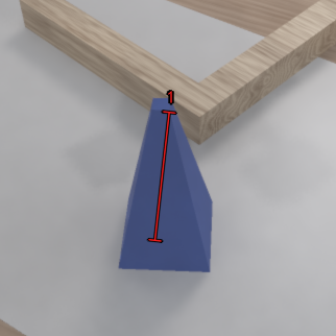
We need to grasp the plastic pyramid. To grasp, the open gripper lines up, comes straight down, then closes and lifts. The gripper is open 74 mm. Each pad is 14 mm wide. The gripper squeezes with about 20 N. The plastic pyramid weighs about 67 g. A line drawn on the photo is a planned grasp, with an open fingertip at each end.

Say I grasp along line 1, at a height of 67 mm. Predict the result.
It's held firmly, and lifts cleanly.
